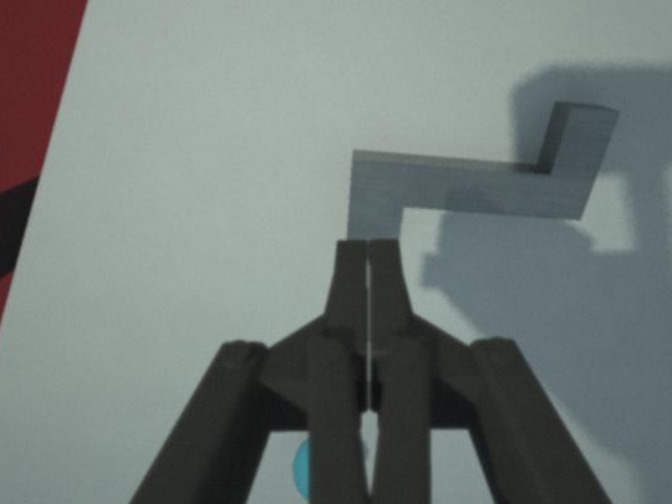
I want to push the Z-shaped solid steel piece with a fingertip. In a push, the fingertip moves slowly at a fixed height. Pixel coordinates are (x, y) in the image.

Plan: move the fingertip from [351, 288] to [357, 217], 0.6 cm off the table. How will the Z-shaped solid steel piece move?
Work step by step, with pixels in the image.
In the image, it goes mostly up.
The center of mass is at [467, 185].
The push's line passes left of the center of mass.
Pushing up, left of the center of mass, turns it clockwise.
Answer: It slides, and turns clockwise by about 15° (seen from above).
